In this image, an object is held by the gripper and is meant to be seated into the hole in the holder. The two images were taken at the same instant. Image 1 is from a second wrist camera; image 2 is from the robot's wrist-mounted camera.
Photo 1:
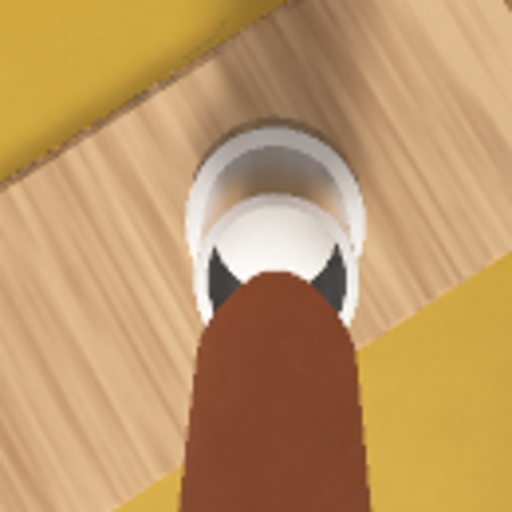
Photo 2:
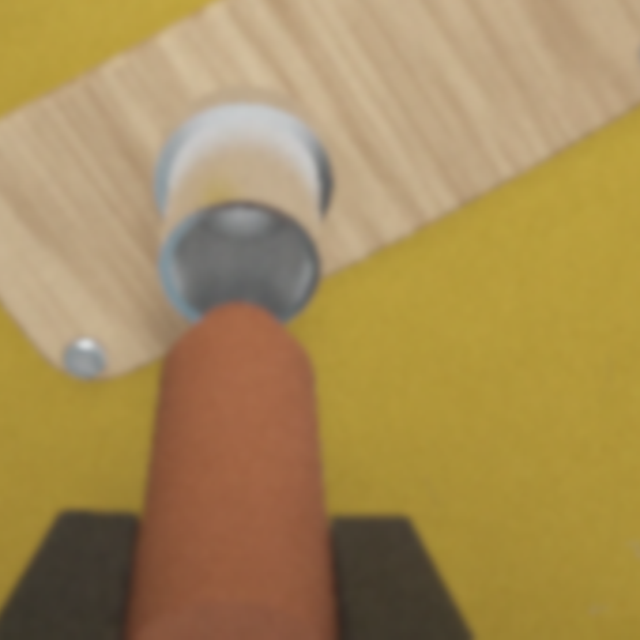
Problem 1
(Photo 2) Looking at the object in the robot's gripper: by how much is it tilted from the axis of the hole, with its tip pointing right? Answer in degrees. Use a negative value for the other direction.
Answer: -1
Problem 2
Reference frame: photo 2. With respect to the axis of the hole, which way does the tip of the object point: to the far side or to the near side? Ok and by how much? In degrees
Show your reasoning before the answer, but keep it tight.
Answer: If it were straight, the object would be seen about 34° from end-on
It's seen about 27° from end-on
Its rear end leans 34 - 27 = 7° to the near side, so its tip points to the far side
So: 7 degrees to the far side
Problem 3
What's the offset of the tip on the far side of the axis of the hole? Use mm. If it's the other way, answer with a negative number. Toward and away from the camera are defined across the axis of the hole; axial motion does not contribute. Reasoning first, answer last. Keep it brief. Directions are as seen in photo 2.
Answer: Photo 2: tip at (238, 342), hole at (240, 269)
Photo 1: tip at (276, 315), hole at (276, 280)
Let g be the gap along the axis, d the offset away from photo 2's camera, and s the offset to the right in photo 2
s ≈ 0.1 mm
In photo 2 it looks 7.4 mm out along the axis: 0.52 g + 0.86 d = 7.4
In photo 1 it looks 2.9 mm out along the axis: 0.32 g - 0.95 d - 0.05 s = 2.9
Solving: g = 12.4 mm, d = 1.1 mm
So: 1.1
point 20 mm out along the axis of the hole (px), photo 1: (278, 360)
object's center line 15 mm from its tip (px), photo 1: (276, 407)
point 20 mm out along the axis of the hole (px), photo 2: (235, 376)
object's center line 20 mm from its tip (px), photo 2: (236, 443)
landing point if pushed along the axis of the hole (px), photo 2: (241, 277)
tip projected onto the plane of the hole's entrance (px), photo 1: (275, 269)
